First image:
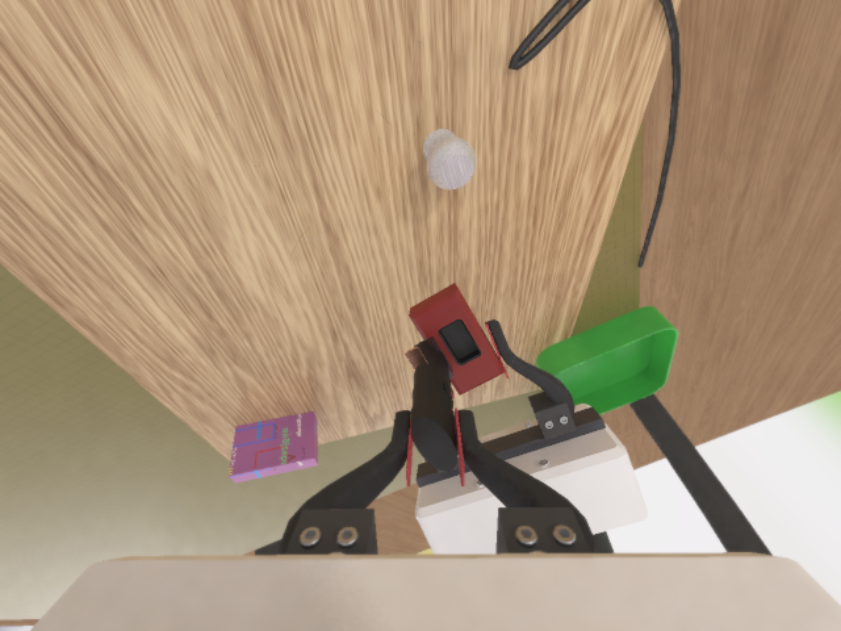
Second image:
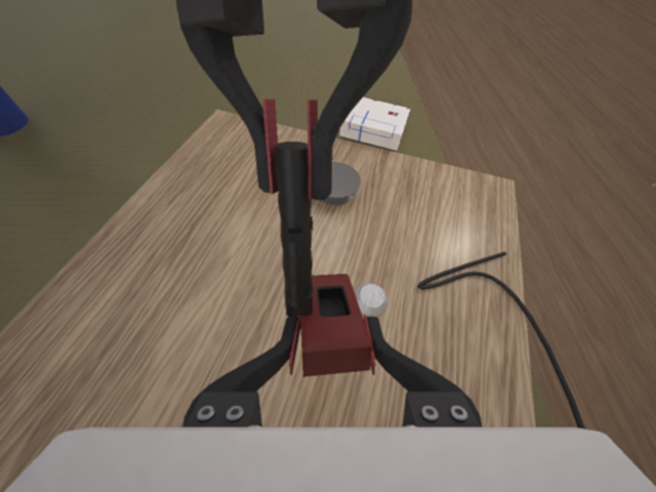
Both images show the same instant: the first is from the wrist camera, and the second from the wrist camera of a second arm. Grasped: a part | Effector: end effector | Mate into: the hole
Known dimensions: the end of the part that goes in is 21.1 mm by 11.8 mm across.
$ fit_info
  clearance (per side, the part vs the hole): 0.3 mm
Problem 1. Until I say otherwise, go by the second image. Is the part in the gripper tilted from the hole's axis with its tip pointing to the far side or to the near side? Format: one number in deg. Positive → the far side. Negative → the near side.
0.2
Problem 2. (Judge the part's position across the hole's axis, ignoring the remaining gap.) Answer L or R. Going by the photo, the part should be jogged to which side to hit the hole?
R
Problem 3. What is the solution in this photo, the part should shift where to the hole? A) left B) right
B
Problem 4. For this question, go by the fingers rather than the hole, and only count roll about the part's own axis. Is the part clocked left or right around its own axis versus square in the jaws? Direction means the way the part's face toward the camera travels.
Right
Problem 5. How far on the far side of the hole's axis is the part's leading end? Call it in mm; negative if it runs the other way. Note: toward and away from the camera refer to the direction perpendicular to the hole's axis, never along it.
-0.8
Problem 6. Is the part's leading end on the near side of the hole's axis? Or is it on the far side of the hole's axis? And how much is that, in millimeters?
0.8 mm to the near side
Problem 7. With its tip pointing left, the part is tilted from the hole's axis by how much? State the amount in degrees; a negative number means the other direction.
0.0
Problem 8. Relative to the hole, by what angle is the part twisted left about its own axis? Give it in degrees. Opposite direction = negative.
1.3
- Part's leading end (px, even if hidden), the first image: (433, 356)
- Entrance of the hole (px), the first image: (459, 343)
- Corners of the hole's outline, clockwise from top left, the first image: (438, 331), (460, 319), (480, 354), (459, 365)
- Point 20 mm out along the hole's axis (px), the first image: (463, 360)
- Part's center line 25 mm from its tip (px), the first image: (433, 380)
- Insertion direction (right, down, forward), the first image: [0.01, -0.31, 0.95]
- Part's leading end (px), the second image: (299, 301)
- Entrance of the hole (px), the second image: (332, 300)
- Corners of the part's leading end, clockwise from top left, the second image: (287, 289), (310, 288), (312, 315), (286, 316)
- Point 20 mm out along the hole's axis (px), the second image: (333, 263)
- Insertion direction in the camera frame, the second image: [-0.02, 0.90, 0.45]
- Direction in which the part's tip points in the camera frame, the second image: [-0.02, 0.89, 0.45]
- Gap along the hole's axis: 0.2 mm
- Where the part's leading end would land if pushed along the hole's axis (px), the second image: (299, 301)
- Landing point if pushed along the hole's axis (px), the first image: (433, 356)
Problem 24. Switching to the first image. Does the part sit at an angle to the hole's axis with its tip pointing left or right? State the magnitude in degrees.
0.1° left
